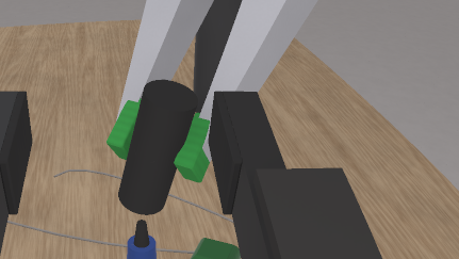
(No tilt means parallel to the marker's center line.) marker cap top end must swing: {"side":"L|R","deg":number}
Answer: {"side":"L","deg":11.9}

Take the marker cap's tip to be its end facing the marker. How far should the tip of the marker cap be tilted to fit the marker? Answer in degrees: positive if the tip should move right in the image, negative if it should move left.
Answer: +11.9°

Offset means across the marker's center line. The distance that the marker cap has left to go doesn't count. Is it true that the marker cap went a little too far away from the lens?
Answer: No

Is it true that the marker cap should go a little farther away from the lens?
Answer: Yes

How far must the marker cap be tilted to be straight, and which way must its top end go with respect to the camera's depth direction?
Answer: 8.9 degrees, top end away from the camera
